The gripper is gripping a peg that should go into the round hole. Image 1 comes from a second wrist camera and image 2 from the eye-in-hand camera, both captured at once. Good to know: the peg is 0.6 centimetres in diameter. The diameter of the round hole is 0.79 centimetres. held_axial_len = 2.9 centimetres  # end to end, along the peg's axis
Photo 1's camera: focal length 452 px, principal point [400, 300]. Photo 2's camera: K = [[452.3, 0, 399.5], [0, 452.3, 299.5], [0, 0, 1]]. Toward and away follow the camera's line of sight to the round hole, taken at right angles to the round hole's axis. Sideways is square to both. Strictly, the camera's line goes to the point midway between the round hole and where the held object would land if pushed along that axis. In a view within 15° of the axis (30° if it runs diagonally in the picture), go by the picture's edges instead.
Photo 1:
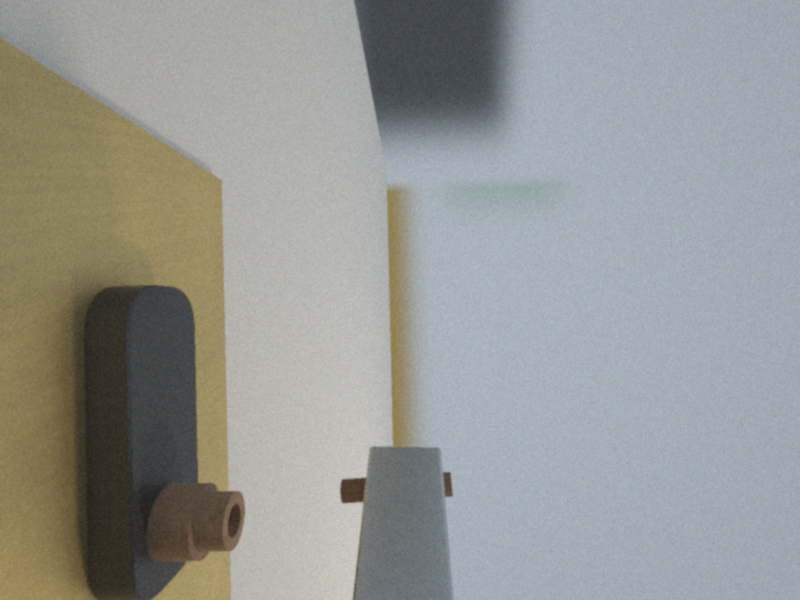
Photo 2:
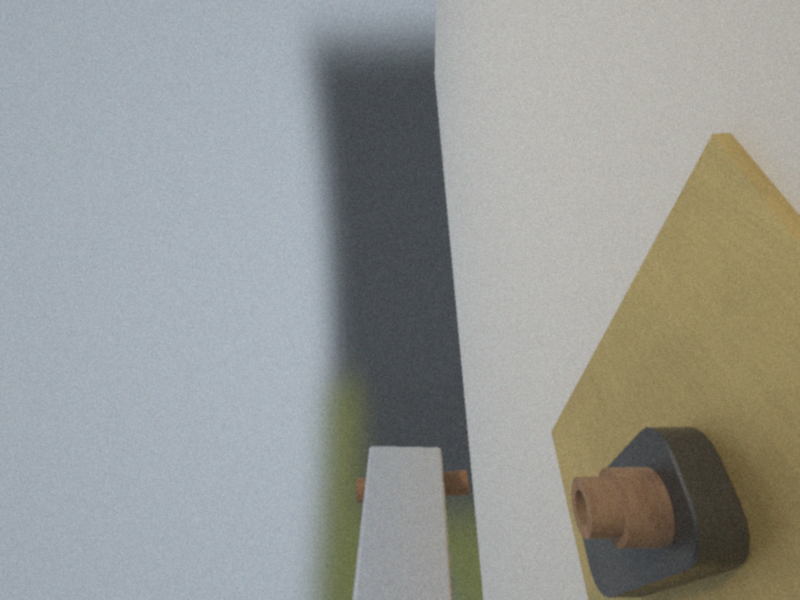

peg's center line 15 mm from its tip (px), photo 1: [398, 487]
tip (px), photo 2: [467, 482]
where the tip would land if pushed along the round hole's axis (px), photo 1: [245, 492]
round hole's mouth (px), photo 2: [581, 507]
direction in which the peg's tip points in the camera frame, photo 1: [-0.99, 0.10, 0.08]
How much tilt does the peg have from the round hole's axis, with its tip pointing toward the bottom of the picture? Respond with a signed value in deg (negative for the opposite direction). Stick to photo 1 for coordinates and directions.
2.7
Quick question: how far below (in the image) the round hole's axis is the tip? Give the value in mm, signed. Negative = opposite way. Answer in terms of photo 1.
-6.6
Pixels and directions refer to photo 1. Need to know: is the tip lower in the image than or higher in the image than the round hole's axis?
higher
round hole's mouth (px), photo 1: [234, 520]
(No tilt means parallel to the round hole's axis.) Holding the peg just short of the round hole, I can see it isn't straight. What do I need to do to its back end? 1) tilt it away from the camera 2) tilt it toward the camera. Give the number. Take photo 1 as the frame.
1
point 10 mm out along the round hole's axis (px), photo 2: [539, 507]
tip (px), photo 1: [342, 491]
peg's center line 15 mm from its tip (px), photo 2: [410, 486]
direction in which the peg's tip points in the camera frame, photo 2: [0.99, -0.10, -0.06]
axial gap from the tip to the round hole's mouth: 26.2 mm
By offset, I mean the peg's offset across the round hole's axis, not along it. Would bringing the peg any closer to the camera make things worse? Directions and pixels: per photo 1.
No
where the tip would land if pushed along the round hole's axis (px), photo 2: [569, 480]
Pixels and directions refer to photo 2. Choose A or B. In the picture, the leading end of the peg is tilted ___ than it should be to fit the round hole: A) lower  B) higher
B
